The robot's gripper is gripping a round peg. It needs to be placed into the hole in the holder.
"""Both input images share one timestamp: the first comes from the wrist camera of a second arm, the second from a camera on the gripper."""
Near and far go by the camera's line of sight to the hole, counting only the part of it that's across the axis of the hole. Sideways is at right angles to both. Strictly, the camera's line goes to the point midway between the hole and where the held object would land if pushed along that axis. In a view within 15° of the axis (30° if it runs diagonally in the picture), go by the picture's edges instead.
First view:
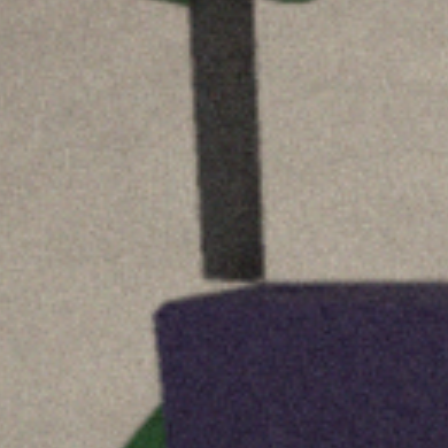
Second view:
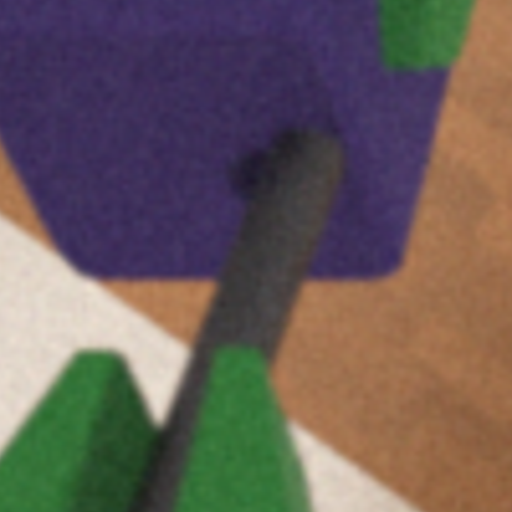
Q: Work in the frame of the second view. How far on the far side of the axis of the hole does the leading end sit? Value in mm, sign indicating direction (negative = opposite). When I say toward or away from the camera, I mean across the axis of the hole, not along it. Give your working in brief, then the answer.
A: The second view: leading end at (308, 155), hole at (271, 184)
The first view: leading end at (234, 279), hole at (298, 289)
Let g be the gap along the axis, d the offset away from the second view's camera, and s the offset to the right in the second view
s ≈ 1.9 mm
In the second view it looks -2.9 mm out along the axis: 0.74 g + 0.67 d - 0.01 s = -2.9
In the first view it looks 1.0 mm out along the axis: 1.0 g + 0.05 d + 0.06 s = 1.0
Solving: g = 1.2 mm, d = -5.6 mm
=> -5.6
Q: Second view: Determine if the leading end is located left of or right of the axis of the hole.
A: Right
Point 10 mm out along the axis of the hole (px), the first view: (289, 178)
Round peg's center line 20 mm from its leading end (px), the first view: (223, 46)
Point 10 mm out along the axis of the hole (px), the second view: (239, 285)
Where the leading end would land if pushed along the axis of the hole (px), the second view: (312, 143)
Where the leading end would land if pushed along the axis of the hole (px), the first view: (235, 292)
